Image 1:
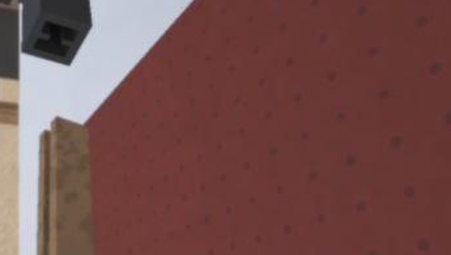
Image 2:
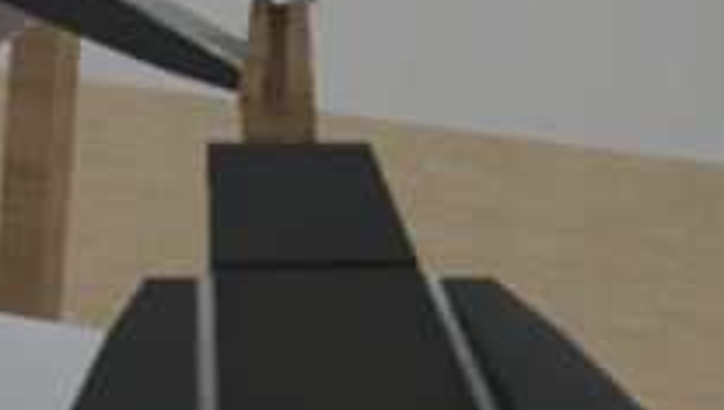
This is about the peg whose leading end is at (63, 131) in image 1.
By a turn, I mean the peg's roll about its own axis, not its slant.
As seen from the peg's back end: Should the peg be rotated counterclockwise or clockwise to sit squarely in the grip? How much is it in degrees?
Counterclockwise, 26 deg
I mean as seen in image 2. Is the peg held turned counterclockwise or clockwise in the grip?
Counterclockwise
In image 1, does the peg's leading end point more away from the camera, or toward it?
Away
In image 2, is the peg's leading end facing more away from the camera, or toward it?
Toward
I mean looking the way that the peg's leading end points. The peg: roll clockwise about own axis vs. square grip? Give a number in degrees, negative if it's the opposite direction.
26
